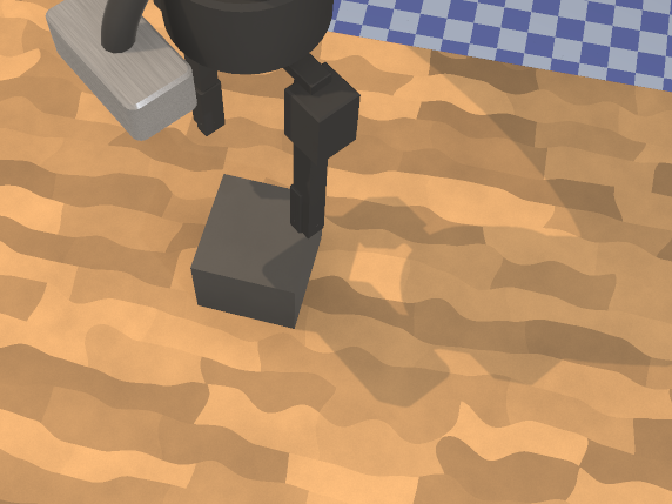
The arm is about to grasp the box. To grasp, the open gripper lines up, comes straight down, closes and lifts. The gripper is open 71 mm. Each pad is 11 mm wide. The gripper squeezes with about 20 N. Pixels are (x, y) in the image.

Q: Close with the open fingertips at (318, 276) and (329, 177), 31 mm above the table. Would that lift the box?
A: No
